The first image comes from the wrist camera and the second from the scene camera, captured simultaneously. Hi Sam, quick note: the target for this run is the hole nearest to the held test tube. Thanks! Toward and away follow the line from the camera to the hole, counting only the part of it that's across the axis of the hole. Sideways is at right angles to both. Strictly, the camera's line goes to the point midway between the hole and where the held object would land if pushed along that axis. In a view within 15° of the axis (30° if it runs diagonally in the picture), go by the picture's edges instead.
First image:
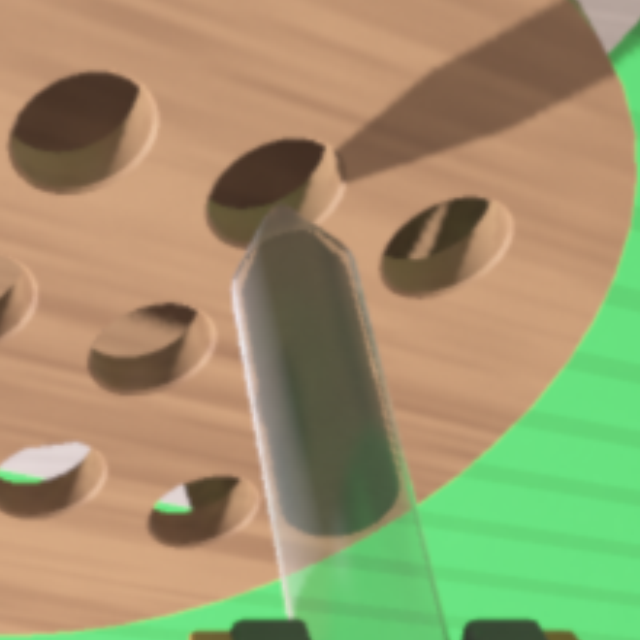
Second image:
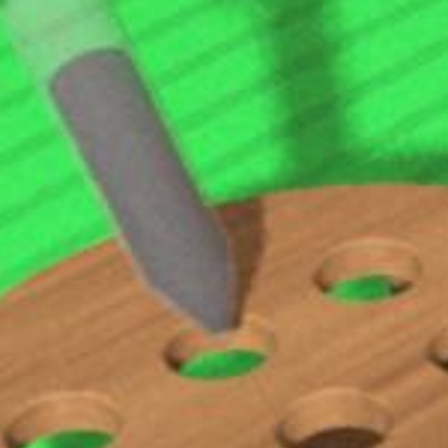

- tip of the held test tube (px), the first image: (280, 218)
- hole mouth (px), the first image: (275, 195)
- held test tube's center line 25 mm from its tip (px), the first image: (308, 348)
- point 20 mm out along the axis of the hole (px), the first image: (321, 315)
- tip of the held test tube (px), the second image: (221, 330)
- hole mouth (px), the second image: (220, 345)
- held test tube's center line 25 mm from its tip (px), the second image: (157, 205)
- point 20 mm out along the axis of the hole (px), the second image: (198, 235)
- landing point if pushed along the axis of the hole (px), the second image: (225, 346)
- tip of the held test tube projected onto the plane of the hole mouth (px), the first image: (274, 201)

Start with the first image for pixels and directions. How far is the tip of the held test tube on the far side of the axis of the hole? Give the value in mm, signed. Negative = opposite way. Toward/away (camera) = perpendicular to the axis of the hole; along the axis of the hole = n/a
+0.7

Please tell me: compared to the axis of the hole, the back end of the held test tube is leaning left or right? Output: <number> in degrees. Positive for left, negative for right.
+5

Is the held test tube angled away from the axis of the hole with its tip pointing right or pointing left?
right

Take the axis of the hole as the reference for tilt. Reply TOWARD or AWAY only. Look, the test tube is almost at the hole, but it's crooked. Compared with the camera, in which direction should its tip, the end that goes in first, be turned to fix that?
TOWARD

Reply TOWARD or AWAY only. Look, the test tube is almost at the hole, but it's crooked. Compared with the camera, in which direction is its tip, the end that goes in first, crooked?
AWAY
